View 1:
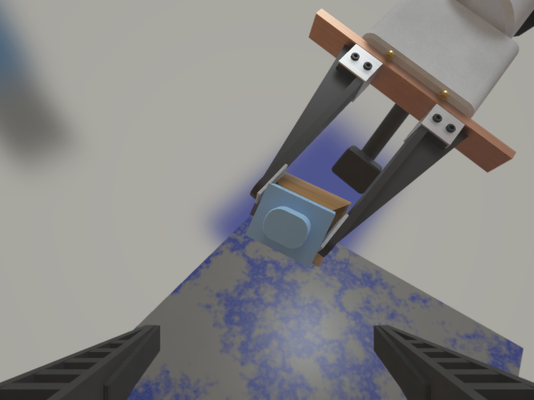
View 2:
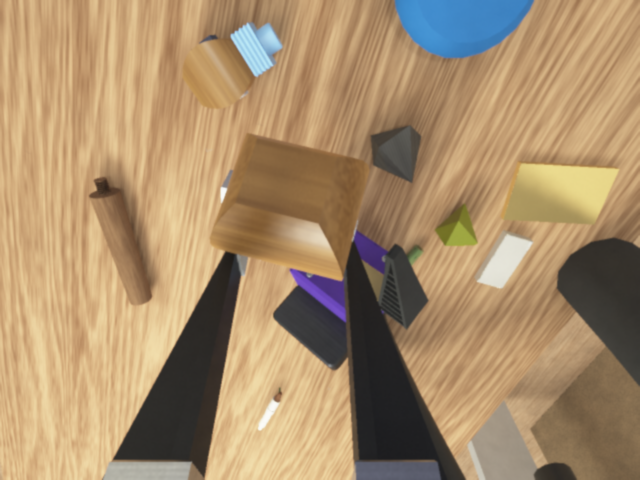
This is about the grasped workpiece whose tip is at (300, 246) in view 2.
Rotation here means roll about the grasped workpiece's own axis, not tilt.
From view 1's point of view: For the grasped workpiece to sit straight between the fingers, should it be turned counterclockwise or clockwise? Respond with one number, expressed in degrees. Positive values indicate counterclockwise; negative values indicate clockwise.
-14.7
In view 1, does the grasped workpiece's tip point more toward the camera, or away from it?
toward
